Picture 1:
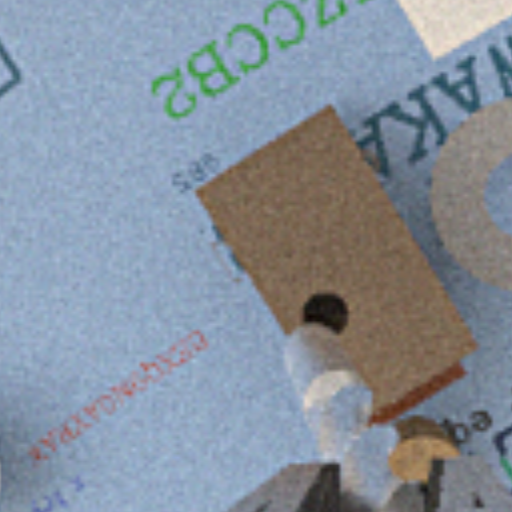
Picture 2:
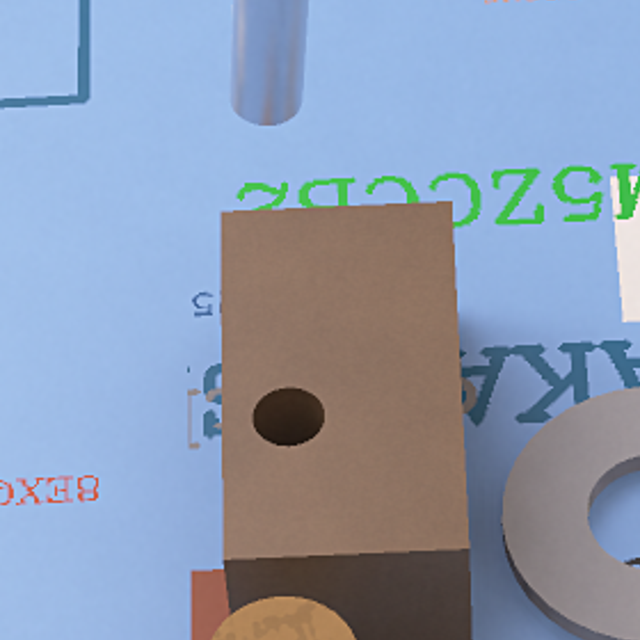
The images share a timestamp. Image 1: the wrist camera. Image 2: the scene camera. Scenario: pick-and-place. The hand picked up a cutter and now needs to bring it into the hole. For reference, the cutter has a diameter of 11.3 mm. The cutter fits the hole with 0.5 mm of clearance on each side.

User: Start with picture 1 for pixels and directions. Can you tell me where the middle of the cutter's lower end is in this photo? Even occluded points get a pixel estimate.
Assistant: x=311, y=351
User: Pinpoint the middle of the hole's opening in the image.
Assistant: x=325, y=315
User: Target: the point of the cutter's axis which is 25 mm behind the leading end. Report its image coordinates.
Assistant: x=322, y=373
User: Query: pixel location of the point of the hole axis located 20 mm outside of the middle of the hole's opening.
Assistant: x=324, y=328
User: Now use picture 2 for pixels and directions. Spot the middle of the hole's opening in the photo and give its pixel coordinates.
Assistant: x=288, y=416
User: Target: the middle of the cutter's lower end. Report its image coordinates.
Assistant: x=265, y=101
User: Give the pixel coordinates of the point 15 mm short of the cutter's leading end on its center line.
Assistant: x=268, y=38
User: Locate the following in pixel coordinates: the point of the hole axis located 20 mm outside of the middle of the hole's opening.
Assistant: x=281, y=345
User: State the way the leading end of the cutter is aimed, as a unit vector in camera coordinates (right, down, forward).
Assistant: [-0.07, 0.52, 0.85]
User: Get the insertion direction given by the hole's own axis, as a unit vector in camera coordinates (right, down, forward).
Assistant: [0.03, 0.55, 0.83]
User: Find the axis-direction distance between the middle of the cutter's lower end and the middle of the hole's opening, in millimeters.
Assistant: 75
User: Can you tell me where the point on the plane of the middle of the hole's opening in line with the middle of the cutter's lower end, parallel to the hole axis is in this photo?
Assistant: x=293, y=392
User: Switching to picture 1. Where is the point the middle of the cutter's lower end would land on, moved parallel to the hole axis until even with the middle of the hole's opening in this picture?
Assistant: x=317, y=296
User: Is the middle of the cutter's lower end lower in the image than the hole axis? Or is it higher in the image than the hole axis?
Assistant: Higher
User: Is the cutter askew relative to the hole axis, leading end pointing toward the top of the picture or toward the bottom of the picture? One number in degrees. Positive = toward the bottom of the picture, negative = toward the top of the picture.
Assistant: 1
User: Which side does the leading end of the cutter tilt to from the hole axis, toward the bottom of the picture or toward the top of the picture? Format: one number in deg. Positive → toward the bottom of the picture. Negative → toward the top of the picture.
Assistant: 1
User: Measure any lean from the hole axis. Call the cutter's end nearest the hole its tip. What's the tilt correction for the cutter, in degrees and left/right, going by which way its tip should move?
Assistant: 6° right
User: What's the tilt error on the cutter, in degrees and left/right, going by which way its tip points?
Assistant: 6° left
